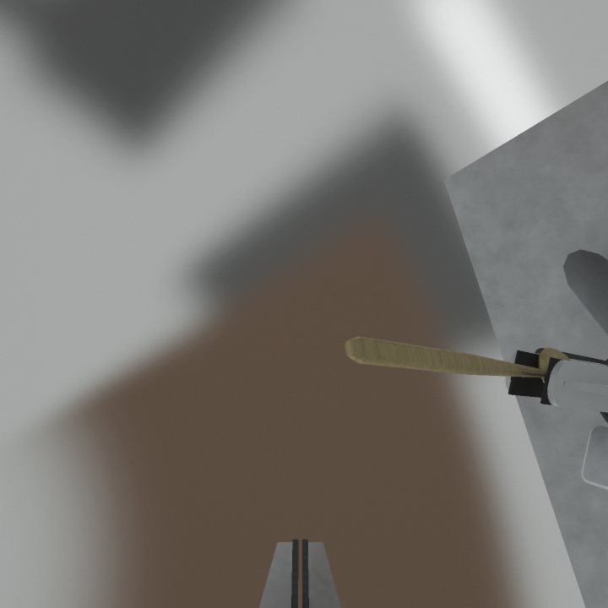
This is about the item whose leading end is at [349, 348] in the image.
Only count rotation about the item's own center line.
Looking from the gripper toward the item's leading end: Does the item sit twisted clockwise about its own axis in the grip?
yes
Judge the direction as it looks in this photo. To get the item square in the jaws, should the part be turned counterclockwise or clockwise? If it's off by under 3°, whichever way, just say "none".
clockwise
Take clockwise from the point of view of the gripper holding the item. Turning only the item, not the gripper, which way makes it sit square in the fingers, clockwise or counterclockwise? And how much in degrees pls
counterclockwise, 31°
